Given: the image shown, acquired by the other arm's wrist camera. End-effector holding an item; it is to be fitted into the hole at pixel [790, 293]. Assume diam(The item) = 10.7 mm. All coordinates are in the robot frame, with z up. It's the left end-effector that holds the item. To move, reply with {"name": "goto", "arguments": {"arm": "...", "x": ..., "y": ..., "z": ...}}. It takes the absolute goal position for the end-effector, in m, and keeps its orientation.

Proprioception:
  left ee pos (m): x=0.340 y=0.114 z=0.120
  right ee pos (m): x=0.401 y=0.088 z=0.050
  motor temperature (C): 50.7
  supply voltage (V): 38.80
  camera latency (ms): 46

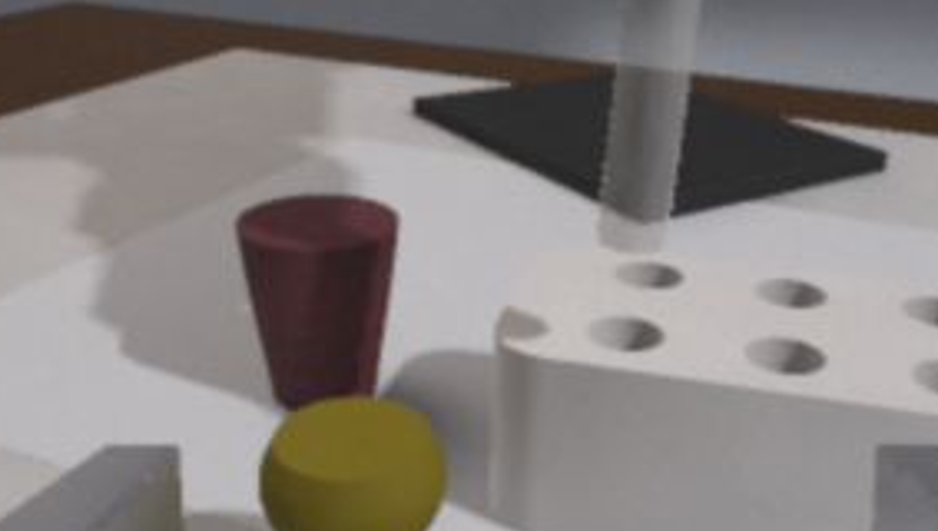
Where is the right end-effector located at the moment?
x=0.401 y=0.088 z=0.050
